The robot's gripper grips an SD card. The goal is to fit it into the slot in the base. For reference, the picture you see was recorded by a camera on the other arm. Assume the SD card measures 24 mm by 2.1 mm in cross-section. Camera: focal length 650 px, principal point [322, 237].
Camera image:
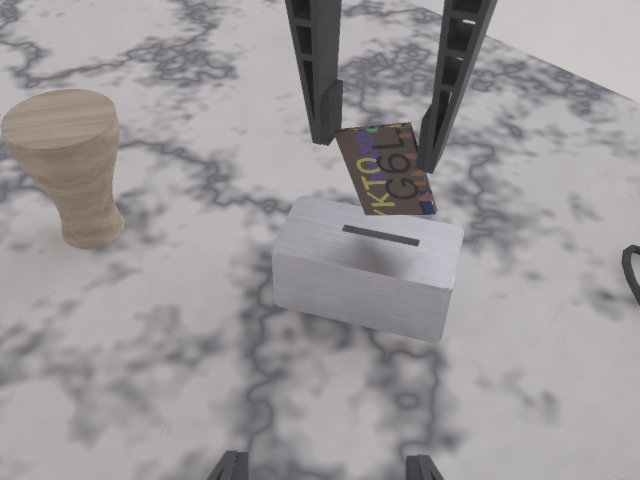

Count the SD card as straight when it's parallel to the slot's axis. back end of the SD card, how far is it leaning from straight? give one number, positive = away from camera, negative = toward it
+2.8°

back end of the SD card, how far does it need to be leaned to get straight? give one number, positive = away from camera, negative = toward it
-2.8°

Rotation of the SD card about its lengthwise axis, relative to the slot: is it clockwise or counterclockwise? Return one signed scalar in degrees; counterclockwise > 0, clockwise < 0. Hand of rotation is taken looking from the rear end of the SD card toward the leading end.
-6.9

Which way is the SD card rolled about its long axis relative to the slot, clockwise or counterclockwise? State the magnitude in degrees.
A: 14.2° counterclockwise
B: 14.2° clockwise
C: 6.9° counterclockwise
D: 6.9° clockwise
D

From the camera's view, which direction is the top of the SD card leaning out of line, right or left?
Left

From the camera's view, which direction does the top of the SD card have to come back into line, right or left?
Right

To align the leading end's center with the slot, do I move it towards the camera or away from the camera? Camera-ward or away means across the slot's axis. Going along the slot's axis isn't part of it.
Towards

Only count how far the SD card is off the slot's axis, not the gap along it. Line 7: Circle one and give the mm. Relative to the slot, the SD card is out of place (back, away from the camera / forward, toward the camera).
Back, away from the camera, 1.3 mm

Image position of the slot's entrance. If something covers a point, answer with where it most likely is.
[380, 235]

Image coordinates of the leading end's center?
[400, 213]

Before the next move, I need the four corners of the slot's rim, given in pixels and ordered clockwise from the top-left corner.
[344, 224], [420, 239], [418, 246], [341, 230]

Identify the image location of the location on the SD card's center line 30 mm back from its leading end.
[372, 133]

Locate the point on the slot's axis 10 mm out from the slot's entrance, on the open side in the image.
[382, 211]

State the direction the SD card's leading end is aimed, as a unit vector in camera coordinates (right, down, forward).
[0.34, 0.75, 0.56]

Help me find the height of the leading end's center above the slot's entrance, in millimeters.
9.0 mm

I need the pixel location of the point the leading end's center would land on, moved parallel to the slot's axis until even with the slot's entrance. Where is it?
[398, 234]

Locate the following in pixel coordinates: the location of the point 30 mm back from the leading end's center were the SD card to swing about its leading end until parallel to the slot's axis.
[410, 133]

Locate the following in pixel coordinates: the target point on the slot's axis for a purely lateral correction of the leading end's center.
[382, 214]

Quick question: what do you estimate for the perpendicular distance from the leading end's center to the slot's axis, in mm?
5.8 mm
